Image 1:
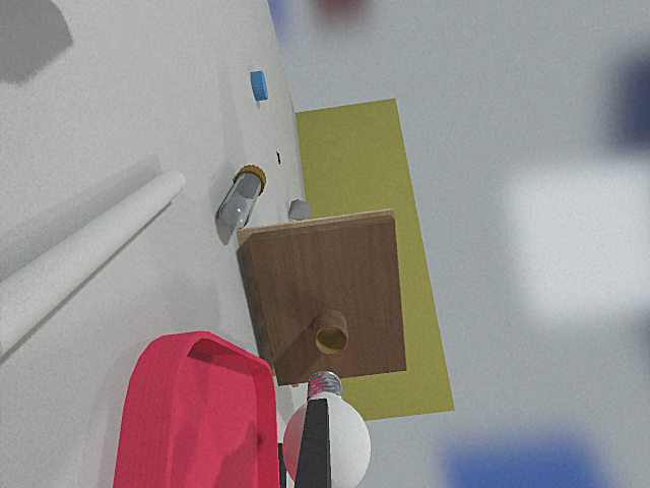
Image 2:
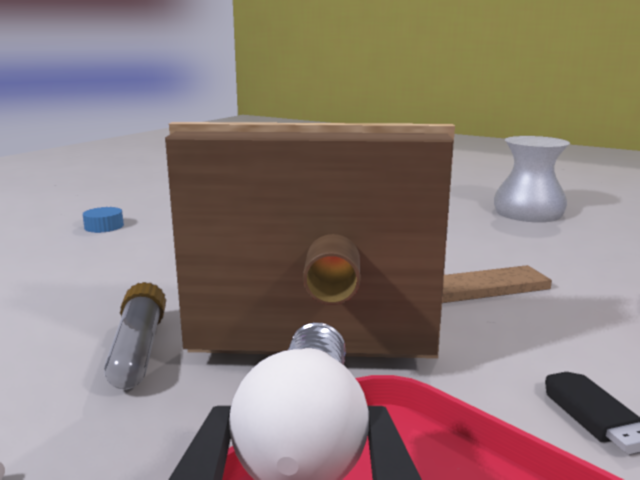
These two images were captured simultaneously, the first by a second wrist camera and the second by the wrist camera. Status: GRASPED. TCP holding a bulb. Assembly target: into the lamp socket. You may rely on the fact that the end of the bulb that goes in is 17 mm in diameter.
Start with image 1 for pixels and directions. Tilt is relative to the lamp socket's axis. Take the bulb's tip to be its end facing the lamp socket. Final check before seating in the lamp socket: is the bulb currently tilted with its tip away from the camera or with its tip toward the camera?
It is tilted with its tip 4° away from the camera.
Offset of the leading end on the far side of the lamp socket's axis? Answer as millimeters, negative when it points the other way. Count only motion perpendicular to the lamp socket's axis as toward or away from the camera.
-2.1
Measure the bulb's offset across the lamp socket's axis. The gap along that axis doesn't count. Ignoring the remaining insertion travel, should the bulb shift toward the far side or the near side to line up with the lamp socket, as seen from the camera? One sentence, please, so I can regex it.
It should shift toward the far side.
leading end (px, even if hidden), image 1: (324, 385)
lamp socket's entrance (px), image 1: (331, 340)
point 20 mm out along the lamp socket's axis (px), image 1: (332, 361)
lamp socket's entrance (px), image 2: (331, 279)
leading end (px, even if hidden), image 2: (318, 346)
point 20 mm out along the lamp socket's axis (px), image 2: (329, 303)
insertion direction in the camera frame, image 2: [0.05, -0.32, 0.95]
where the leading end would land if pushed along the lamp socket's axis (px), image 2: (324, 289)
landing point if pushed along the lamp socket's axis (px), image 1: (323, 338)
